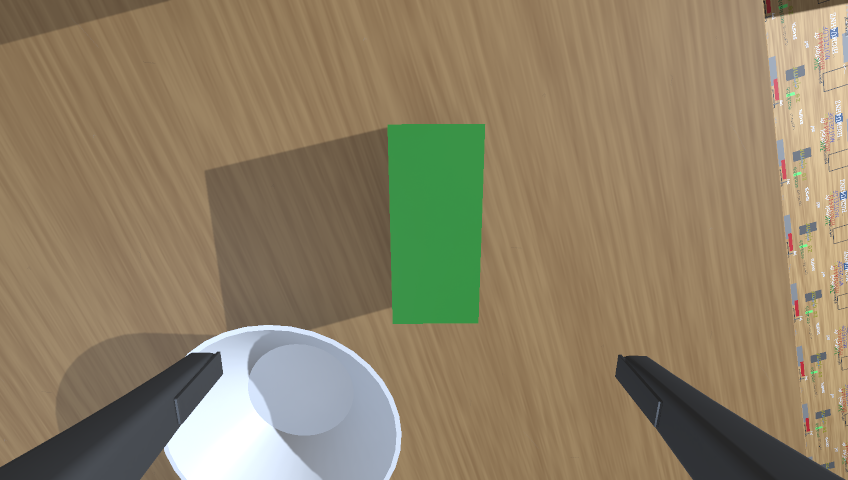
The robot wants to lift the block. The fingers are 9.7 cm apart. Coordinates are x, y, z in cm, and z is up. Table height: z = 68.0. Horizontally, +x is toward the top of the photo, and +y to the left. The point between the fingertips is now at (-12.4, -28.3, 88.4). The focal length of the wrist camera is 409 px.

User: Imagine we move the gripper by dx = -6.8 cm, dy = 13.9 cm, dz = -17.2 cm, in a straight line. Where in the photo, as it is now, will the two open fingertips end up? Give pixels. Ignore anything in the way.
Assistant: (151, 312) and (291, 314)

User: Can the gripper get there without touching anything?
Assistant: No

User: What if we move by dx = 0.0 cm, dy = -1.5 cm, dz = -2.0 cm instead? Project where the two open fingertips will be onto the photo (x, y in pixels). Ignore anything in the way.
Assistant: (306, 325) and (636, 328)

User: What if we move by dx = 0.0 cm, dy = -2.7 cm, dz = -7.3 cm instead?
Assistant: (369, 266) and (600, 268)

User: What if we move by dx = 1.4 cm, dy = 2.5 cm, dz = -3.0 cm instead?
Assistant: (181, 269) and (495, 272)

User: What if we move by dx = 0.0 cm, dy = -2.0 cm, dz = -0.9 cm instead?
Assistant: (311, 344) and (673, 346)

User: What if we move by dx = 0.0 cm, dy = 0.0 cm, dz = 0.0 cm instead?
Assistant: (222, 362) and (616, 365)

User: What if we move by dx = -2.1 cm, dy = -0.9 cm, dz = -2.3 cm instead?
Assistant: (293, 382) and (601, 384)

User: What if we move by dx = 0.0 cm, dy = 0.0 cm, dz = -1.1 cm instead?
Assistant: (241, 339) and (597, 342)

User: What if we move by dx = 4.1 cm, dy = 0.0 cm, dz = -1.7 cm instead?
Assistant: (233, 187) and (605, 191)
